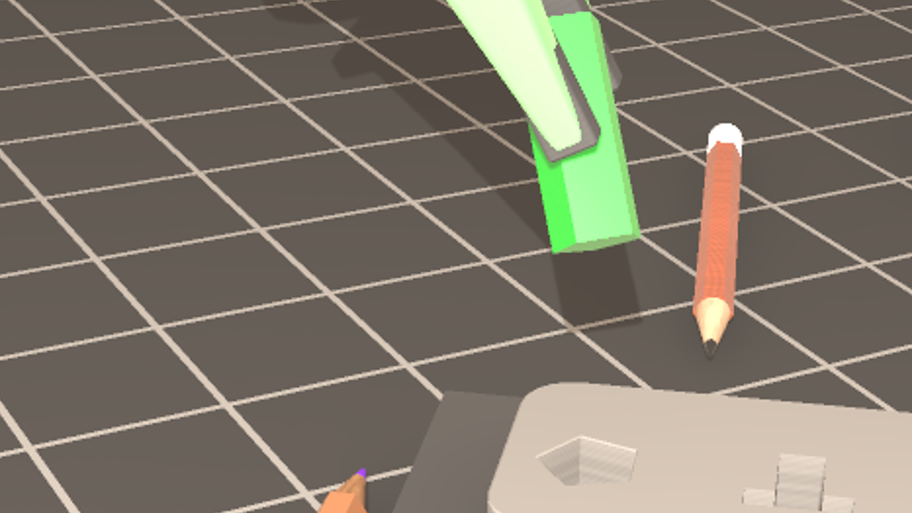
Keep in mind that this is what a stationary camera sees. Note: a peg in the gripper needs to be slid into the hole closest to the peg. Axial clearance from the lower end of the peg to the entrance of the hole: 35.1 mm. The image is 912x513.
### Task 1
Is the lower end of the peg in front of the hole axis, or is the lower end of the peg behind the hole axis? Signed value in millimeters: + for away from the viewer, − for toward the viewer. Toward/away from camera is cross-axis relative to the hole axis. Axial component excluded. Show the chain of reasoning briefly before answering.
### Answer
Tip at [599, 243], hole at [589, 461]
Gap along the axis ≈ 35.1 mm
Pushed straight in, it lands at [591, 447]
Its miss has a component of 13.8 px away from the viewer
Scale that way ≈ 3.09 px/mm
Offset = 13.8 / 3.09 = 4.5 mm
Answer: 4.5
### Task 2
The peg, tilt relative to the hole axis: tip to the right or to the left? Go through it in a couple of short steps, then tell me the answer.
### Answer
Tip at [599, 243]
30 mm back along its center line: [562, 51]
If it were straight, that would be at [606, 54]
The difference has a component of 45.6 px to the left
At about 6.73 px/mm, that's 45.6 / 6.73 = 6.8 mm
Its tail end leans asin(6.8 / 30) = 13° that way, so its tip points to the right
Answer: right
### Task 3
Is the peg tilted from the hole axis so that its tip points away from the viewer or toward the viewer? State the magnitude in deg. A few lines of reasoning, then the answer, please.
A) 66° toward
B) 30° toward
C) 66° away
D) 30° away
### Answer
If it were straight, the peg would be seen about 67° from end-on
It's seen about 97° from end-on
Its tail end leans 97 - 67 = 30° away from the viewer, so its tip points toward the viewer
Answer: B
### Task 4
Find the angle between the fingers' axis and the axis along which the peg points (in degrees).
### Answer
29°
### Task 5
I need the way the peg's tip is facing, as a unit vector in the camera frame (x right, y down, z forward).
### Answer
[0.19, 0.98, -0.07]
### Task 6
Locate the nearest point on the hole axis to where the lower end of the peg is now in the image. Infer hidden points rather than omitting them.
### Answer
[597, 255]
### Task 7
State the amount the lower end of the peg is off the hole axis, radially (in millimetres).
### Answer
4.5 mm
